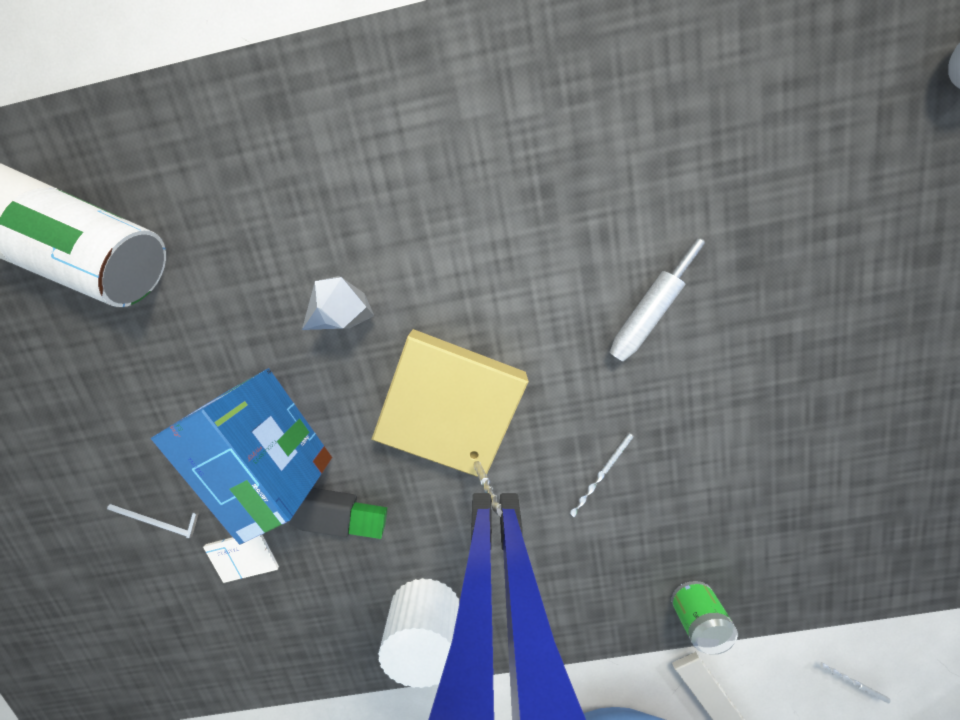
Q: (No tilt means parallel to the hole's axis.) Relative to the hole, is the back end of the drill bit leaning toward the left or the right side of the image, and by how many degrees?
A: Toward the right side, 9 degrees

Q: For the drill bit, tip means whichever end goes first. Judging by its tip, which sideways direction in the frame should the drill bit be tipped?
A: Right

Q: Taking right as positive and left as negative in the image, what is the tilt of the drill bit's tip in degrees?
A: -9°

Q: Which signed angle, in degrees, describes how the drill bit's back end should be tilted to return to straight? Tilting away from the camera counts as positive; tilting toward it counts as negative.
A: +14°

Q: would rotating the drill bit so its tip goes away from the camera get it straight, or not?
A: no

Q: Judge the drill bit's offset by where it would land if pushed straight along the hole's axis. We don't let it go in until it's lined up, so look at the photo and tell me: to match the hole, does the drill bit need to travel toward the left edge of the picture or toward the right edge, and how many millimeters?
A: Toward the left edge, 1 mm

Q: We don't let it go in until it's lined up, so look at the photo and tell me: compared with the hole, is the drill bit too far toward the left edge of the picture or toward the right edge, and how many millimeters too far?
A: Toward the right edge, 1 mm
